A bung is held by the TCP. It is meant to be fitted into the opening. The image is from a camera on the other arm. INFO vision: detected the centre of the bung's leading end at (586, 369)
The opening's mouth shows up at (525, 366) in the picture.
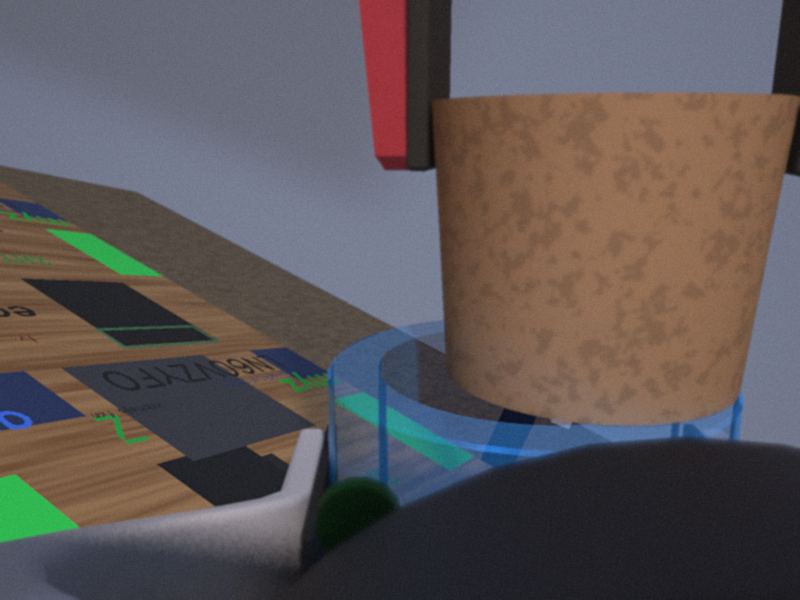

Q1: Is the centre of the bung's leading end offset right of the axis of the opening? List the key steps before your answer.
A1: Leading end at (586, 369), opening at (525, 366)
Gap along the axis ≈ 0.1 mm
Pushed straight in, it lands at (585, 370)
Its miss has a component of 60.5 px right
Scale that way ≈ 8.96 px/mm
Offset = 60.5 / 8.96 = 6.8 mm
Final answer: yes
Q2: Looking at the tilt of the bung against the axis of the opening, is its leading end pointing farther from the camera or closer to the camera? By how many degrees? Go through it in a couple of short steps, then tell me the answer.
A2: Leading end at (586, 369)
20 mm back along its center line: (598, 191)
If it were straight, that would be at (598, 191)
The difference has a component of 0.0 px farther from the camera
At about 0.84 px/mm, that's 0.0 / 0.84 = 0.0 mm
Its tail end leans asin(0.0 / 20) = 0° that way
Final answer: 0°
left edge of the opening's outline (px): (383, 356)
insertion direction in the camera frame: [0.00, 0.97, 0.24]
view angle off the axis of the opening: 72°
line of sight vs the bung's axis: 72°
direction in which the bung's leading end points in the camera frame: [0.00, 0.97, 0.24]
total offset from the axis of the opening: 6.8 mm
